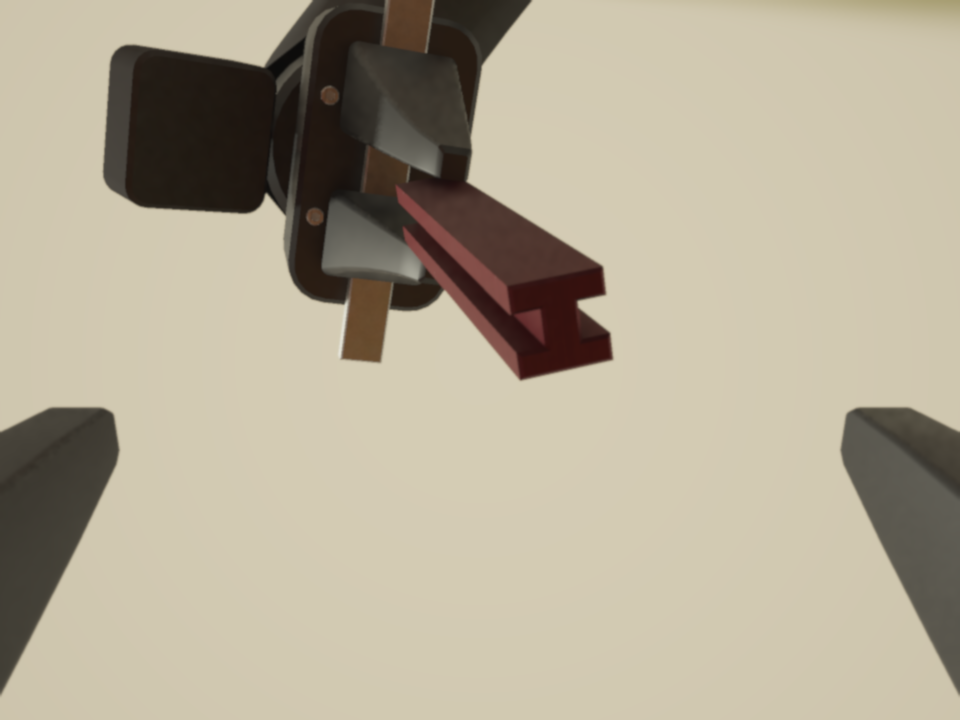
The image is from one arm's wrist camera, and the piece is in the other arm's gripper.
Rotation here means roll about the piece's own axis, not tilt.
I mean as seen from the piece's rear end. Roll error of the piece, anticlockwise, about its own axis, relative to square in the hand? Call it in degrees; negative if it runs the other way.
-18

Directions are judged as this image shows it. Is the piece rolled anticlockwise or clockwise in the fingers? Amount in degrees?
18° anticlockwise

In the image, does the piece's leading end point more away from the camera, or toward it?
toward
